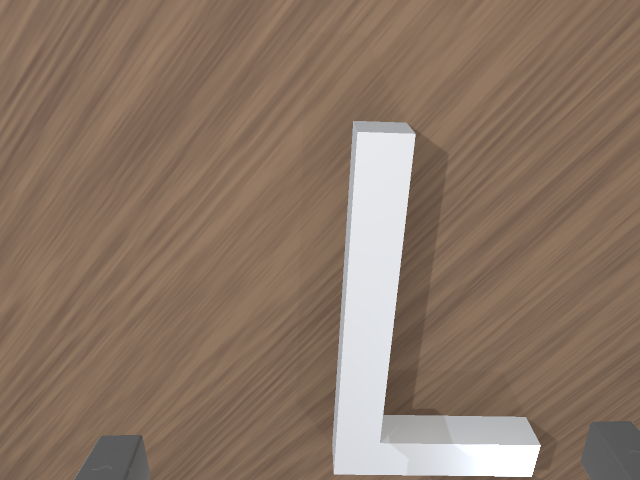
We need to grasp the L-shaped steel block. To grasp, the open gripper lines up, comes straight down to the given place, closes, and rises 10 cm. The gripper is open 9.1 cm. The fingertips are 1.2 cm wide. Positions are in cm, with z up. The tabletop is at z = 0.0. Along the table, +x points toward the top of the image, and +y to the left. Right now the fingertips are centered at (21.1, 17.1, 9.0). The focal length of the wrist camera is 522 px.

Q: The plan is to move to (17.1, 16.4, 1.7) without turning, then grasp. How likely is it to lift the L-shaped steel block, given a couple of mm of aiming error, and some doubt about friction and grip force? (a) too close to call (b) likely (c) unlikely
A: a
